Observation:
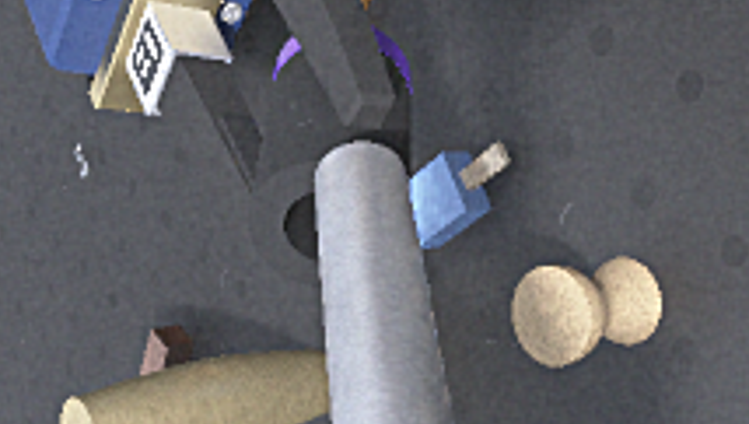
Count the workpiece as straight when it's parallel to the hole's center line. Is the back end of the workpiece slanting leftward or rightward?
It slants rightward.
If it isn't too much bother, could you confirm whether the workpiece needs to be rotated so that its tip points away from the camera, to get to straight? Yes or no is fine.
No
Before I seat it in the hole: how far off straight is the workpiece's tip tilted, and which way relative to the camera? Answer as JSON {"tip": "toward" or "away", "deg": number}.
{"tip": "away", "deg": 2}
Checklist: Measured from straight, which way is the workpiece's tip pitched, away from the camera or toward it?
The tip is pitched 2° away from the camera.
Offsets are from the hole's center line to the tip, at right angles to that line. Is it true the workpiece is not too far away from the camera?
Yes
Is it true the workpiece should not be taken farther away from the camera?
No
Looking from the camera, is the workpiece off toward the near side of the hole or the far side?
Near side
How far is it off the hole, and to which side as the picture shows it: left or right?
4.2 mm to the right
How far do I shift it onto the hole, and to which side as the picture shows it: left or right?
4.2 mm to the left
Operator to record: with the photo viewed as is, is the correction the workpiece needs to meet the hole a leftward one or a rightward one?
Leftward
